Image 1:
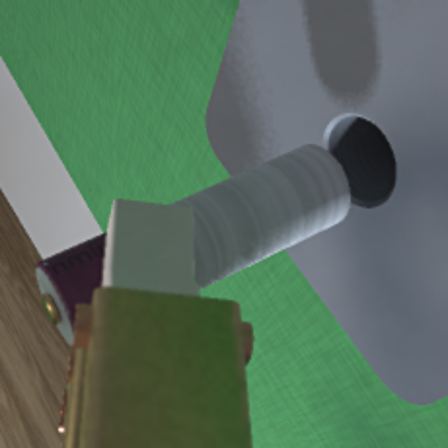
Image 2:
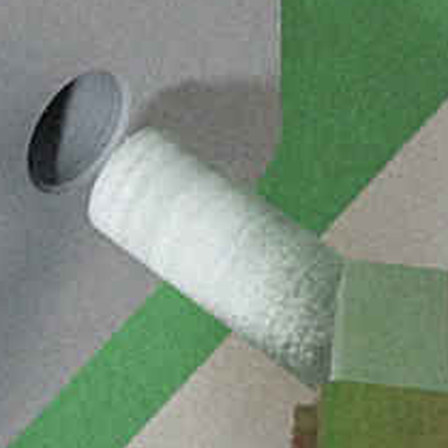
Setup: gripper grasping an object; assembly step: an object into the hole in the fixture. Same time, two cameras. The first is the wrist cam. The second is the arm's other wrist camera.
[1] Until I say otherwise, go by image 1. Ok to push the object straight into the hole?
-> No. Shift the object 1 mm up in the image. Then guide it straight in.
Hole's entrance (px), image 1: (356, 161)
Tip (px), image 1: (320, 184)
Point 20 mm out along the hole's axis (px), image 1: (262, 205)
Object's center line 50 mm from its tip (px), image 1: (54, 307)
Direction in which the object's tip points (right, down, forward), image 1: [0.88, -0.41, 0.25]
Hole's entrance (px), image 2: (81, 133)
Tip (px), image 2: (130, 178)
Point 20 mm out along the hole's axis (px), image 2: (208, 226)
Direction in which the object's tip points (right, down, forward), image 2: [-0.79, -0.59, 0.16]
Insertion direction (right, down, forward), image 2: [-0.79, -0.59, 0.16]
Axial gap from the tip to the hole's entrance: 9 mm
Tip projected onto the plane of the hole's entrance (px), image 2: (75, 138)
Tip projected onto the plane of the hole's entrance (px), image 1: (360, 165)

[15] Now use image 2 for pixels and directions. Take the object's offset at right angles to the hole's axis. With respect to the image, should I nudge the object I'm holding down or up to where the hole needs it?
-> up

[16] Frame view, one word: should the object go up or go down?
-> up
